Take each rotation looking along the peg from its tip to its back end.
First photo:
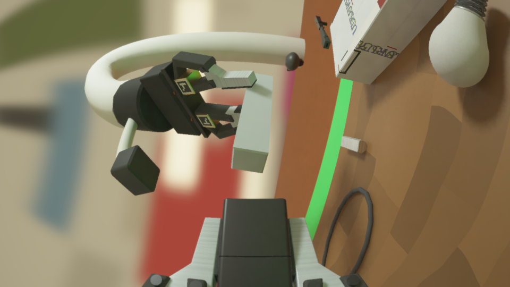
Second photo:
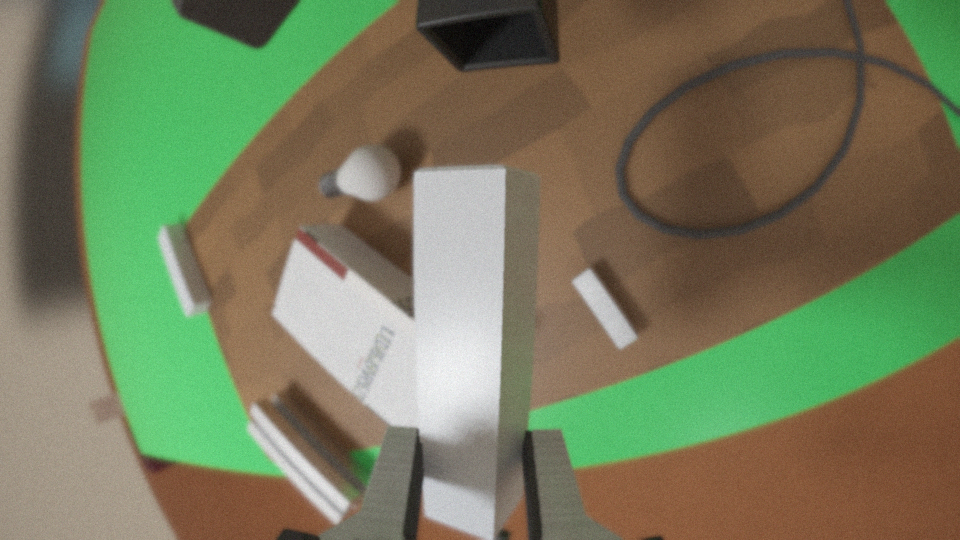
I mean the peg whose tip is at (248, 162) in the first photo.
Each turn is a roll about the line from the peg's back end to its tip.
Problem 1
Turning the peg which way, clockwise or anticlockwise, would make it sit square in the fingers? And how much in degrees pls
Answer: Anticlockwise, 27°
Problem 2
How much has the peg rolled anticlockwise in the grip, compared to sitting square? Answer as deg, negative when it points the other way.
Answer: -27
